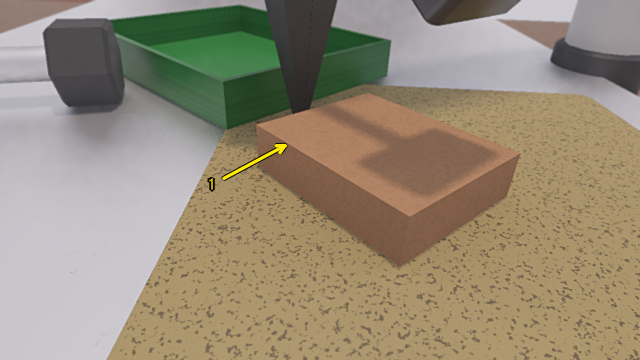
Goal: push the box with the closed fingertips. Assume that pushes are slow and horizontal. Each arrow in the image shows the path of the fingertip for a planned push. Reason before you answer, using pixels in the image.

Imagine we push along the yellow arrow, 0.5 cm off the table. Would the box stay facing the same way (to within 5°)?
Center of mass: (380, 159)
Path: (223, 178) to (285, 145)
Looking along the push, its line passes 5.8 cm left of the center of mass.
Pushing on the left turns it clockwise.
Answer: No
